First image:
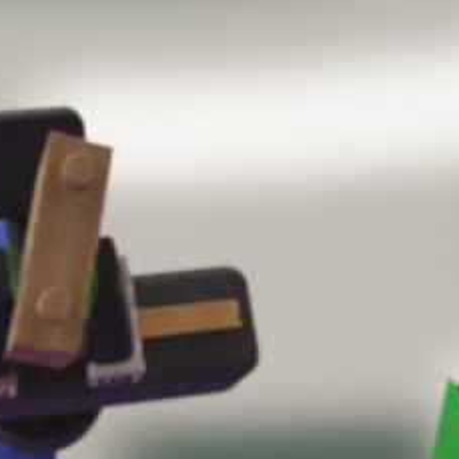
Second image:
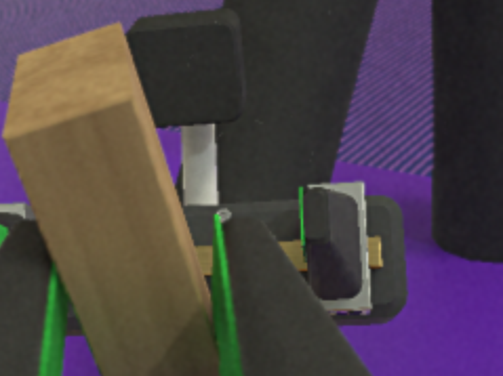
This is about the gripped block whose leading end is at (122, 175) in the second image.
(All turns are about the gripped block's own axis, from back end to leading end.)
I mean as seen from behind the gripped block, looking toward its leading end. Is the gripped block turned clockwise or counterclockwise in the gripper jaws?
Counterclockwise

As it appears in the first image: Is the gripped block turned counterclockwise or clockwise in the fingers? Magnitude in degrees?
Clockwise, 17 degrees
